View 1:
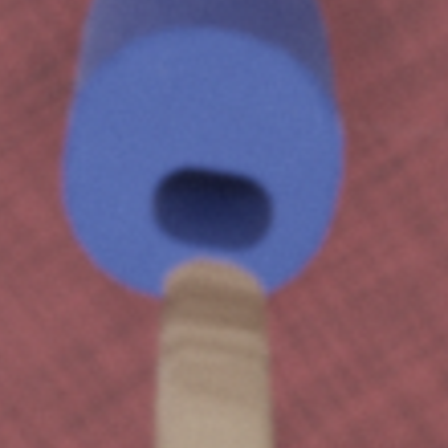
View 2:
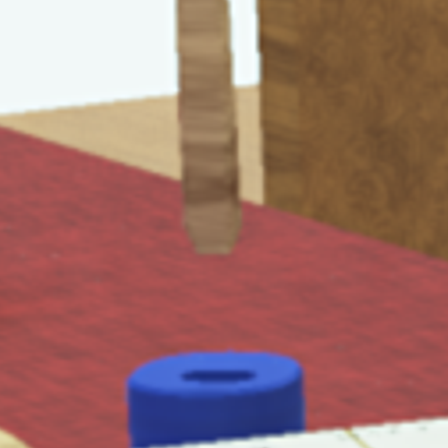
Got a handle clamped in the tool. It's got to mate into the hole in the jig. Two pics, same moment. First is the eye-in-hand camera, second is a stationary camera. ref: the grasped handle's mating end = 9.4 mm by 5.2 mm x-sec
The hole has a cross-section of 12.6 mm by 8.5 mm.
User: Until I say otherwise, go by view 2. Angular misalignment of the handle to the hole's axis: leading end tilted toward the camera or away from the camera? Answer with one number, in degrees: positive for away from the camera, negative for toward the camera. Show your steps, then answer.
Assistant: If it were straight, the handle would be seen about 78° from end-on
It's seen about 78° from end-on
Its back end leans 78 - 78 = 0°
Final answer: 0
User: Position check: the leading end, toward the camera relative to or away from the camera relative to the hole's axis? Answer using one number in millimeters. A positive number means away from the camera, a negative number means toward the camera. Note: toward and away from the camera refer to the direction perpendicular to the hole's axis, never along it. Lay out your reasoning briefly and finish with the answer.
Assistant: View 2: leading end at (214, 252), hole at (218, 376)
View 1: leading end at (213, 276), hole at (212, 209)
Let g be the gap along the axis, d the offset away from view 2's camera, and s the offset to the right in view 2
s ≈ 0.3 mm
In view 2 it looks 20.1 mm out along the axis: 0.97 g + 0.23 d = 20.1
In view 1 it looks 6.0 mm out along the axis: 0.36 g - 0.92 d - 0.12 s = 6.0
Solving: g = 20.4 mm, d = 1.4 mm
Final answer: +1.4
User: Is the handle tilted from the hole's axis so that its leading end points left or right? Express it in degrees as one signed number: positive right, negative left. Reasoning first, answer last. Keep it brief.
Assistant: Leading end at (214, 252)
30 mm back along its center line: (205, 68)
If it were straight, that would be at (205, 68)
The difference has a component of 0.2 px right
At about 6.36 px/mm, that's 0.2 / 6.36 = 0.0 mm
Its back end leans asin(0.0 / 30) = 0° that way
Final answer: 0
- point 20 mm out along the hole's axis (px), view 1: (212, 289)
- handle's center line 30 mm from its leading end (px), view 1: (214, 423)
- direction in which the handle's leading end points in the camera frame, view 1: [-0.03, -0.55, 0.84]
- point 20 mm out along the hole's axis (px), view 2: (212, 255)
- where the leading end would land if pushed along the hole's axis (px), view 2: (220, 373)
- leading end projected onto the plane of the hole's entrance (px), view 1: (213, 196)
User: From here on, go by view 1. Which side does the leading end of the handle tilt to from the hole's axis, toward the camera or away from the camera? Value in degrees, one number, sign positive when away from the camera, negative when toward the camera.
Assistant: 0
